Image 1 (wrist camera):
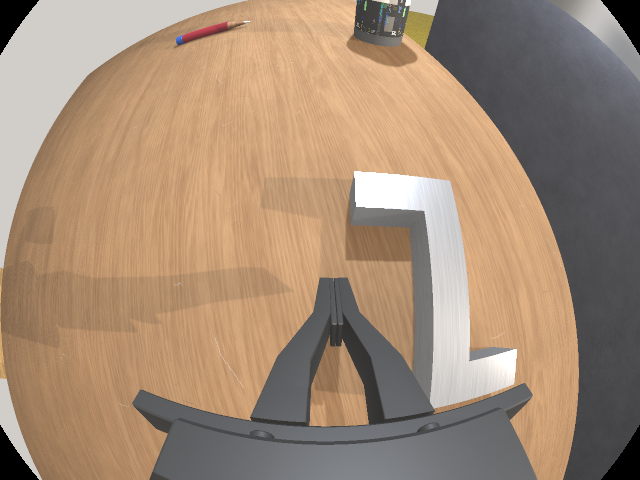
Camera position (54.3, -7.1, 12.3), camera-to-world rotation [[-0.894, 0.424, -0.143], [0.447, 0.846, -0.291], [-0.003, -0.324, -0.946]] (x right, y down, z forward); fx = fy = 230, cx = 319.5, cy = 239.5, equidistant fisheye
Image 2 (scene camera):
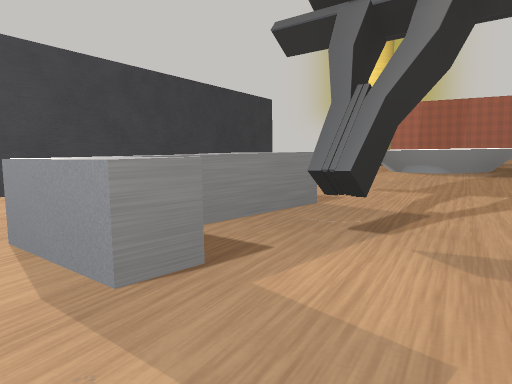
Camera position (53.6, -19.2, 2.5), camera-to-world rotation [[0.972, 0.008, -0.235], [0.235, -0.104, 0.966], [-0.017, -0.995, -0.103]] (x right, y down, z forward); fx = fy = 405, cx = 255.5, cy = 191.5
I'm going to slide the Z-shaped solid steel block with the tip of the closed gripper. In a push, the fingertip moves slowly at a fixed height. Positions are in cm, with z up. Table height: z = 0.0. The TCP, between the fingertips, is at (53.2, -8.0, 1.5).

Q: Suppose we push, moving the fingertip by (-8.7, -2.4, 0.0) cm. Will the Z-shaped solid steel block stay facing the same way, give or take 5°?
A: No.
